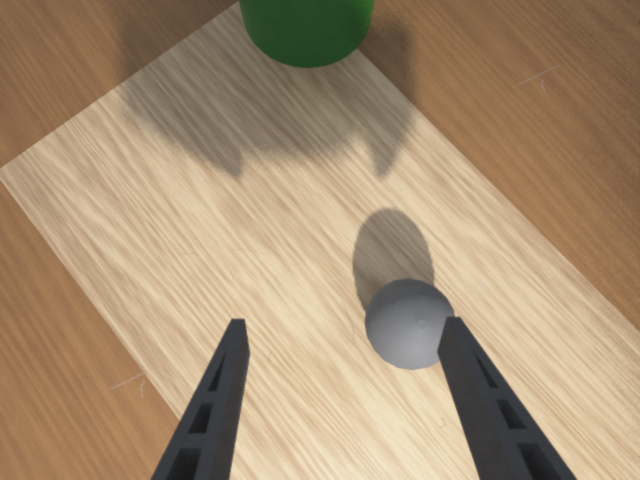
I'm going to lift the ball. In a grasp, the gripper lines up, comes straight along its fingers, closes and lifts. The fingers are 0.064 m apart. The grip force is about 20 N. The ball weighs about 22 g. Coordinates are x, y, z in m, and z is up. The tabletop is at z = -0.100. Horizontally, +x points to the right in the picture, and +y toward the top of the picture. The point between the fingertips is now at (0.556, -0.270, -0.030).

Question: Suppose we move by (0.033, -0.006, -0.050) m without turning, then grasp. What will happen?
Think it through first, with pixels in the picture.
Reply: Open fingertips: (339, 341) and (476, 340)
Their height above the table: 0.019 m
Way in: clear.
The fingers overlap it by 0.016 m from their tips.
Width at the pads: 0.038 m
Once gripped, the pads press on it about 15° from head-on.
Weight: about 22 g
Center of mass: (409, 323)
The pads can hold that.
Answer: It's held firmly, and lifts cleanly.

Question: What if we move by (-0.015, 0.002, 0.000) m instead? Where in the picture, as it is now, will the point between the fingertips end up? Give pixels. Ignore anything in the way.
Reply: (299, 330)

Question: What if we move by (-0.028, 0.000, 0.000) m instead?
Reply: (260, 334)

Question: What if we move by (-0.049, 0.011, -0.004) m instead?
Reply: (200, 301)

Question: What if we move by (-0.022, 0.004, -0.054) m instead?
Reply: (290, 318)

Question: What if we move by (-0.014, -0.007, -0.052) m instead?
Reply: (305, 343)

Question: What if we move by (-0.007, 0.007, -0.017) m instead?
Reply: (323, 312)
